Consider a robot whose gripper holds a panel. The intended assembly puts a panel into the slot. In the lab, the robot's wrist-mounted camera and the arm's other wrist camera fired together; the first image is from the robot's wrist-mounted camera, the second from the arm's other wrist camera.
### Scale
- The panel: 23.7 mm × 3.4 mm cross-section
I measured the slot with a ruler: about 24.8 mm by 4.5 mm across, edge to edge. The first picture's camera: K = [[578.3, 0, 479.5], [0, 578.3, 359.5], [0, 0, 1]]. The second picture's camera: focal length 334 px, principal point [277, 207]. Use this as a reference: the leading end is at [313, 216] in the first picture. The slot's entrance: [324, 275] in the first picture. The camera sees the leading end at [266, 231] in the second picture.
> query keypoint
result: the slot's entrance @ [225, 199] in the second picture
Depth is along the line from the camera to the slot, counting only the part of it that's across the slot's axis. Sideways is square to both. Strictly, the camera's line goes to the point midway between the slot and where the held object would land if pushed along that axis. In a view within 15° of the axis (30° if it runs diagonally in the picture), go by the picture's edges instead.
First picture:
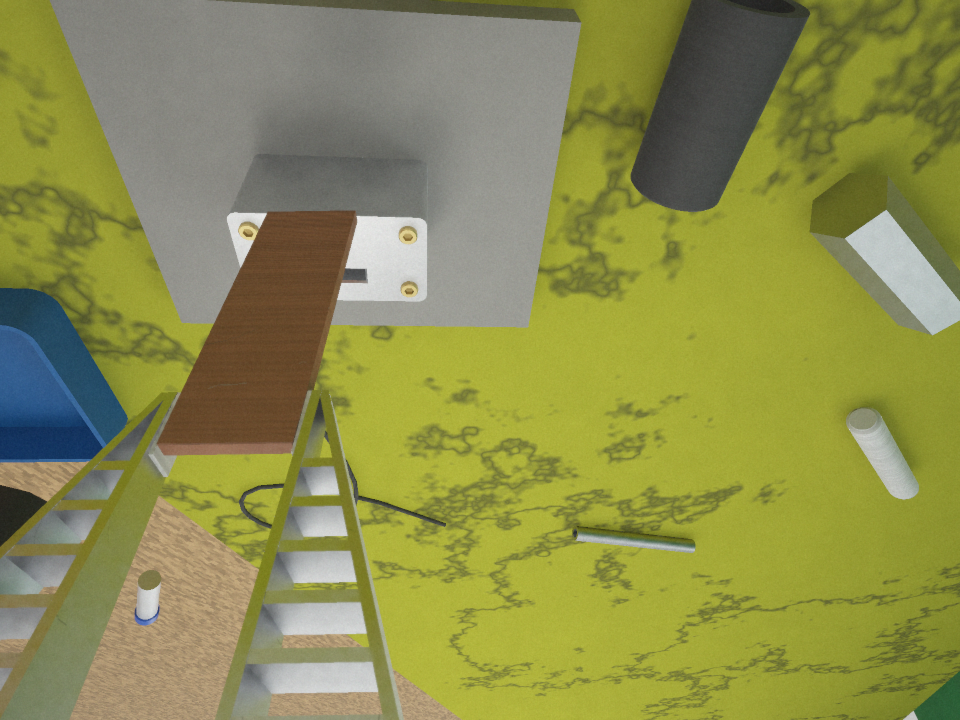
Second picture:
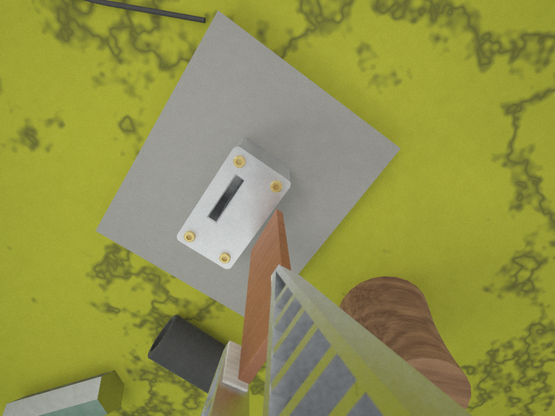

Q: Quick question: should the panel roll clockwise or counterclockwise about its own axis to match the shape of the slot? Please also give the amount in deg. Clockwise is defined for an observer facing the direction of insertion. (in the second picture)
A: Clockwise, 4°
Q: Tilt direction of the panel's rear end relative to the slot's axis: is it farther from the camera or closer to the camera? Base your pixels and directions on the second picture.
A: Closer
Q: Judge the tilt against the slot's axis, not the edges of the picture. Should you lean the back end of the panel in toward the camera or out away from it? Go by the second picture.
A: away
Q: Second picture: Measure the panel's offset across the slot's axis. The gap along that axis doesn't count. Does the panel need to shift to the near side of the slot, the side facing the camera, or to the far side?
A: near
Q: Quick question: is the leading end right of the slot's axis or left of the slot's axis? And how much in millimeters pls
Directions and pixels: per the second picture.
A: Right, 22.7 mm
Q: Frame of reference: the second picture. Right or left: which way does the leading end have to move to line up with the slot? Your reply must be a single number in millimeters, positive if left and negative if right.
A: 22.7
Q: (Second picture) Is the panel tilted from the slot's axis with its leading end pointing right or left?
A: Left
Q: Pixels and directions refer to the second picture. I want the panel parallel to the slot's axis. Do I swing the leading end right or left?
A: Right
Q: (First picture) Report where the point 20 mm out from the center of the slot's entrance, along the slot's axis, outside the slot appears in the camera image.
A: [315, 319]
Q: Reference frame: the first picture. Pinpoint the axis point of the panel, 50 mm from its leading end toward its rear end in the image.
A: [267, 341]
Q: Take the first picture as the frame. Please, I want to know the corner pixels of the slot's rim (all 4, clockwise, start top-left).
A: [281, 268], [364, 270], [365, 281], [284, 280]
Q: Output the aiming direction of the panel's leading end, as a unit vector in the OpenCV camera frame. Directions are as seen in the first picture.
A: [-0.01, -0.70, 0.71]
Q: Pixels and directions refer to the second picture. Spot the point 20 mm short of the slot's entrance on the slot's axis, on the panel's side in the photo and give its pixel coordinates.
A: [217, 214]
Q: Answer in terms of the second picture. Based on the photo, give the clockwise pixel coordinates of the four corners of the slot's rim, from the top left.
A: [235, 175], [244, 181], [216, 222], [208, 217]
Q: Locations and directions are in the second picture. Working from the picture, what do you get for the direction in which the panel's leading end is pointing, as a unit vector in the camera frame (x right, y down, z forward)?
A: [-0.03, -0.30, 0.95]
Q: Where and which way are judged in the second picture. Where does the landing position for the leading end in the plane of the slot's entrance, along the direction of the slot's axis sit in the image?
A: [267, 227]
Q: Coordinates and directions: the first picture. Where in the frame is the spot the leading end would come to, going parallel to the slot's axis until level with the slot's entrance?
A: [315, 206]
